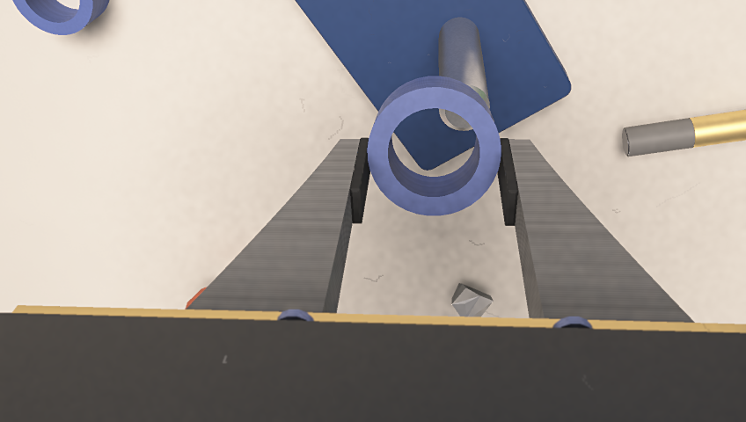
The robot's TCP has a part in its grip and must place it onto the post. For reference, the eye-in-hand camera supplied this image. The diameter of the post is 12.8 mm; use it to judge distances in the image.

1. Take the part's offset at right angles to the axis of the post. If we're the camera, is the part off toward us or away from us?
toward us
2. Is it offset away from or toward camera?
Toward
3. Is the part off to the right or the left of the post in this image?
The left
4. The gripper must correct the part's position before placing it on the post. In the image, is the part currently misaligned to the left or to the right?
To the left
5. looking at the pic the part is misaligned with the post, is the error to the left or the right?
to the left
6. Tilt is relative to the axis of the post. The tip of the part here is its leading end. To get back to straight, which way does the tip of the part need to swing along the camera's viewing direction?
Toward the camera
